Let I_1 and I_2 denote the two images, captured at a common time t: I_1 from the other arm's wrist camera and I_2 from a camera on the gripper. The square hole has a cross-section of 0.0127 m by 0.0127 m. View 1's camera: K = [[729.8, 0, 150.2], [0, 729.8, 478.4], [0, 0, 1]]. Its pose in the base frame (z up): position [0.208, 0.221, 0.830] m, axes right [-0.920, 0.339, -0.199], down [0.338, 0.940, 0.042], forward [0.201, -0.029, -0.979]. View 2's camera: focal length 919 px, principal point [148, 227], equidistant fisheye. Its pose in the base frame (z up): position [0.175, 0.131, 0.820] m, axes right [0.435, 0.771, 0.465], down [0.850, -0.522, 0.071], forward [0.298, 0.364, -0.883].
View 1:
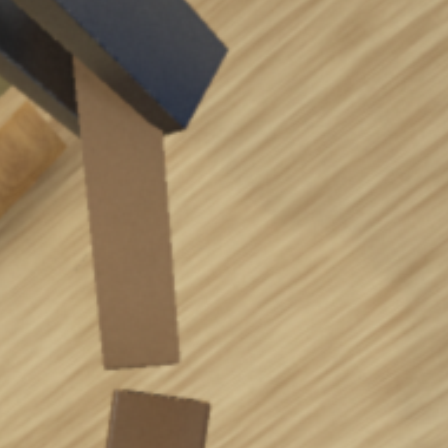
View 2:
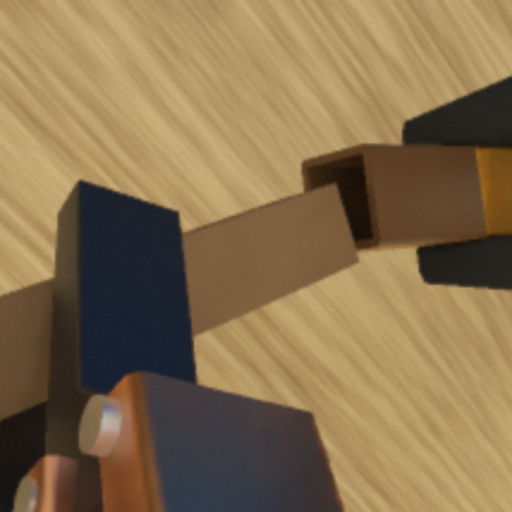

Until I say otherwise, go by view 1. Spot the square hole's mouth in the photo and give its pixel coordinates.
[162, 395]
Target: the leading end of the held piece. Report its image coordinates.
[142, 365]
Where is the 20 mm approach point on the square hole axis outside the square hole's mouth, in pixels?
[180, 270]
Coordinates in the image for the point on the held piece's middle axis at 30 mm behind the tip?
[125, 169]
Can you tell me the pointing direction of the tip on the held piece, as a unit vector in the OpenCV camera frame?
[0.09, 0.97, 0.21]
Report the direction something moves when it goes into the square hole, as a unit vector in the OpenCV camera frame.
[-0.14, 0.98, 0.14]
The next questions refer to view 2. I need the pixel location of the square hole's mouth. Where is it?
[338, 201]
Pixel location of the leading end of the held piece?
[320, 228]
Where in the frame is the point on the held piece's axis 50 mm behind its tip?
[39, 338]
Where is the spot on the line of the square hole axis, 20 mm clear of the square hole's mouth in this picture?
[234, 206]
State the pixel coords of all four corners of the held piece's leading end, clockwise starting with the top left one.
[284, 200], [336, 186], [358, 258], [306, 269]
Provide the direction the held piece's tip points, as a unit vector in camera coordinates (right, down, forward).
[0.77, -0.25, 0.59]
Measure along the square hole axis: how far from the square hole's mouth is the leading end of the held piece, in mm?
4.4 mm
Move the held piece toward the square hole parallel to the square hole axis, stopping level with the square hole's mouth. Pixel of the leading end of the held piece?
[341, 227]
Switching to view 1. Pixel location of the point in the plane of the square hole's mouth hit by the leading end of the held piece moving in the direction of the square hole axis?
[138, 392]
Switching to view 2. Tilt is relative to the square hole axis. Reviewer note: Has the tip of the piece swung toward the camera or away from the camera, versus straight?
The tip has swung 5° away from the camera.
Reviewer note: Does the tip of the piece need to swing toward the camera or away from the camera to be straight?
The tip needs to swing 5° toward the camera.
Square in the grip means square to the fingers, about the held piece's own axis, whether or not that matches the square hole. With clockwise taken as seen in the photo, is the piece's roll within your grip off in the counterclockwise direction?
No
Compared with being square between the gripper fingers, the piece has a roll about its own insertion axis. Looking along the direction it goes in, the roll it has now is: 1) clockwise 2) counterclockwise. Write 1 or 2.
1
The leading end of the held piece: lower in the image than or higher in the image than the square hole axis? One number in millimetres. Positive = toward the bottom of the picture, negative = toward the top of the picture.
3.9
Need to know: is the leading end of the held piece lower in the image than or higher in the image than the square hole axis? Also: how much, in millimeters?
lower, 3.9 mm
